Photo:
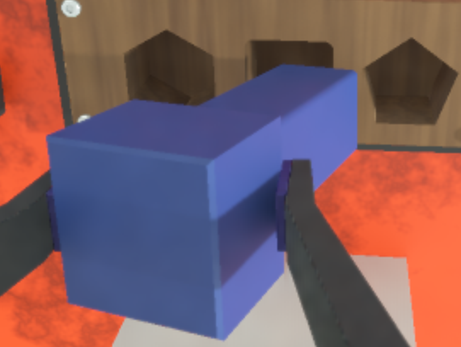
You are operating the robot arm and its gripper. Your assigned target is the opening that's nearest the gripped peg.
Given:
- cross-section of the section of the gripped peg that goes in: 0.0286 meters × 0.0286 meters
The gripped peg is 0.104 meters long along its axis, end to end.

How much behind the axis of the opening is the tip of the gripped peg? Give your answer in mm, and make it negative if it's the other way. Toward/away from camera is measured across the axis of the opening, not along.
3

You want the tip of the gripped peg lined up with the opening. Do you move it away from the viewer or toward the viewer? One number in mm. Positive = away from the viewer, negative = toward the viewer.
-3

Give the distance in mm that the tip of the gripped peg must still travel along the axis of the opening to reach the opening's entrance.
9 mm

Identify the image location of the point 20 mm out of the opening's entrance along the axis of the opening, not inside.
(283, 104)

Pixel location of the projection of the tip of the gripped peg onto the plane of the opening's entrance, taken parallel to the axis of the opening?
(320, 97)

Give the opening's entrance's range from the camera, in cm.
24.2 cm

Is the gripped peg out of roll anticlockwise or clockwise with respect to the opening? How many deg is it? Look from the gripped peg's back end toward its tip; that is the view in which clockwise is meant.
anticlockwise, 2°

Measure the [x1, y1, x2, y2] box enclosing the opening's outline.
[244, 39, 333, 124]

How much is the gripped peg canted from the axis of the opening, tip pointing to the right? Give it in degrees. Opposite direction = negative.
20

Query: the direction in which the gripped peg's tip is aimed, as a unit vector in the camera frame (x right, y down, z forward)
[0.35, -0.28, 0.90]

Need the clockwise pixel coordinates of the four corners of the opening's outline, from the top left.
(244, 39), (333, 42), (331, 124), (246, 121)

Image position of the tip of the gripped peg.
(318, 107)

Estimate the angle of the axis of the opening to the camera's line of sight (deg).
21°

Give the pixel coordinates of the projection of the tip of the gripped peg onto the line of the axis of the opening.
(286, 92)

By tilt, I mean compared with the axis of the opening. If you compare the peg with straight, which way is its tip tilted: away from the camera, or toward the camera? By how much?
Away from the camera, 2 degrees

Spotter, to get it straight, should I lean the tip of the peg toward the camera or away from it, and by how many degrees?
Toward the camera, 2°

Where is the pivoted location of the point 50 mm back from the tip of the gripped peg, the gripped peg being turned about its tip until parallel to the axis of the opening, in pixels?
(309, 176)

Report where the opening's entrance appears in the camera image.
(289, 82)

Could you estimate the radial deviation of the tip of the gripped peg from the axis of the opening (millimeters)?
12 mm
